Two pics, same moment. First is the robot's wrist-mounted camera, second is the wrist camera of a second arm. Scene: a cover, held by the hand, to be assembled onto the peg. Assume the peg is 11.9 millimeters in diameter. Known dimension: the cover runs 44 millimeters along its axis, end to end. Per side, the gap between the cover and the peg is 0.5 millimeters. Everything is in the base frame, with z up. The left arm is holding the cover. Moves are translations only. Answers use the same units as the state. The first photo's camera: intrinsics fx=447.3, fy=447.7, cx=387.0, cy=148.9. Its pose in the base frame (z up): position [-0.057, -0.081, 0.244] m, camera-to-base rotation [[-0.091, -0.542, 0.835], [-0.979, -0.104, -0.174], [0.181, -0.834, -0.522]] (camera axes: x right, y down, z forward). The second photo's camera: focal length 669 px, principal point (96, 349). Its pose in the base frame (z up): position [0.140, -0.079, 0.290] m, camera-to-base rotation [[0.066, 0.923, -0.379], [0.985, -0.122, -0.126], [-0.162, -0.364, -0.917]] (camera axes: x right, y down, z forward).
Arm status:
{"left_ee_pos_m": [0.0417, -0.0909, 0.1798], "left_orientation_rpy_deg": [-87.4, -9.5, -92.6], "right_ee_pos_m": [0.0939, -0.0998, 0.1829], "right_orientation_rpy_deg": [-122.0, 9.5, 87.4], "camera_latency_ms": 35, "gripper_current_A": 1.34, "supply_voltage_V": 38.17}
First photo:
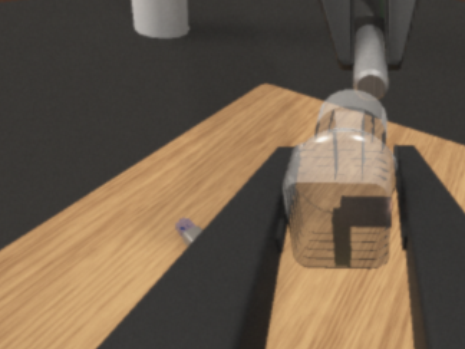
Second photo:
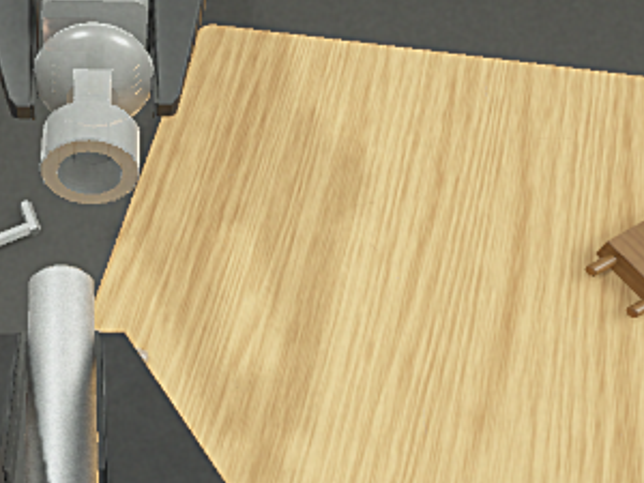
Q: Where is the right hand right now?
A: [0.0939, -0.0998, 0.1829]

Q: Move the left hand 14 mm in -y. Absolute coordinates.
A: [0.0417, -0.1049, 0.1798]

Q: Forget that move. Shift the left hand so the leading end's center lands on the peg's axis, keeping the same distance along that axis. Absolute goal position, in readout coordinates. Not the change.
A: [0.0415, -0.0968, 0.1789]
